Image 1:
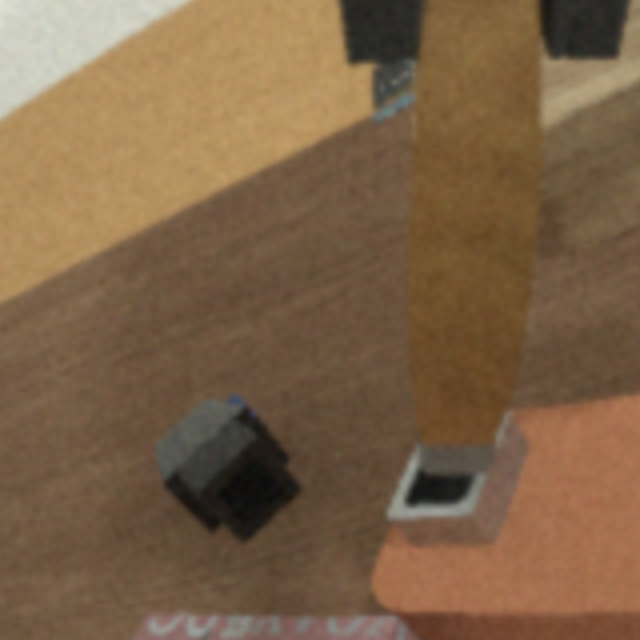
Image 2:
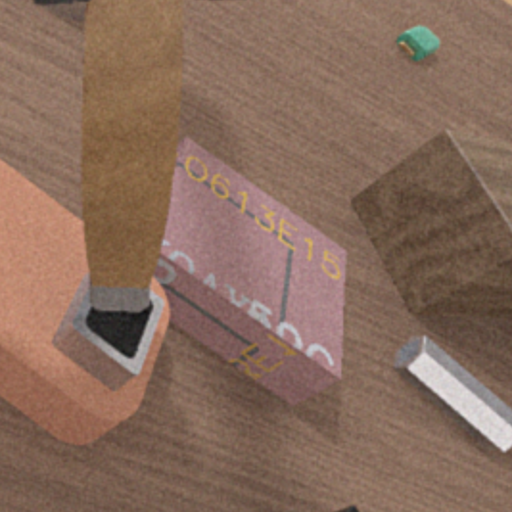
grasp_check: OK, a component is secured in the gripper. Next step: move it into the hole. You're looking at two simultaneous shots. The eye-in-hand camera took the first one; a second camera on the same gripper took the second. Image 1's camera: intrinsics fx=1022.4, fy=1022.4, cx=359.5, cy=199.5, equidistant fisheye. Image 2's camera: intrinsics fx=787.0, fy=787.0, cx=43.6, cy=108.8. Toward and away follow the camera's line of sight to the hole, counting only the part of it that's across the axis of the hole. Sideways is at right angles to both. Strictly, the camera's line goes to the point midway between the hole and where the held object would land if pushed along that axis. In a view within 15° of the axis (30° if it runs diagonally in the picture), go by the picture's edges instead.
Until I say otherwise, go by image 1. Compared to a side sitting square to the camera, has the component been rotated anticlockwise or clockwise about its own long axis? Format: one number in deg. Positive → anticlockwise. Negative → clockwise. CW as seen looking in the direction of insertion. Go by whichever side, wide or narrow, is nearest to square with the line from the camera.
3
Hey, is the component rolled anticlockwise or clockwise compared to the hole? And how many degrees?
19° anticlockwise
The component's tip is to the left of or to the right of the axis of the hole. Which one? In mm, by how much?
3.2 mm right
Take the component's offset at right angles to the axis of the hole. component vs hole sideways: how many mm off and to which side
3.2 mm, right
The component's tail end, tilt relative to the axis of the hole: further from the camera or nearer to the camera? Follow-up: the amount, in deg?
20° nearer
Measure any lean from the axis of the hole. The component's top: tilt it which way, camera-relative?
Away from the camera.
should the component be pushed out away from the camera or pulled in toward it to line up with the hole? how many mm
pushed out away from the camera, 3.7 mm
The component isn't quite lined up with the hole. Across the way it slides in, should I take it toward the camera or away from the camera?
away
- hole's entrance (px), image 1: (448, 463)
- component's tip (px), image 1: (455, 437)
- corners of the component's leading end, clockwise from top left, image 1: (423, 402), (487, 404), (489, 474), (421, 473)
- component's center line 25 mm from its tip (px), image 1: (462, 316)
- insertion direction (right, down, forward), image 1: [0.52, 0.76, 0.39]
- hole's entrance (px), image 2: (120, 313)
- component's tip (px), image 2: (118, 282)
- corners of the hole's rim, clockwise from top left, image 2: (109, 268), (154, 302), (132, 361), (83, 324)
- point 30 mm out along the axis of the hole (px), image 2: (213, 234)
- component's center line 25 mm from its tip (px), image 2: (122, 186)
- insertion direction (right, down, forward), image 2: [-0.48, 0.62, 0.62]
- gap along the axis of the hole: 6.2 mm
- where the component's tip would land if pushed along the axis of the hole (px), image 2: (101, 297)
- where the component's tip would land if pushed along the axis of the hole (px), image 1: (474, 463)
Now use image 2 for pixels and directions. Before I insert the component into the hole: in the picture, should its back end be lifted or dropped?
Dropped
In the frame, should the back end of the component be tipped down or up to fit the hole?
down
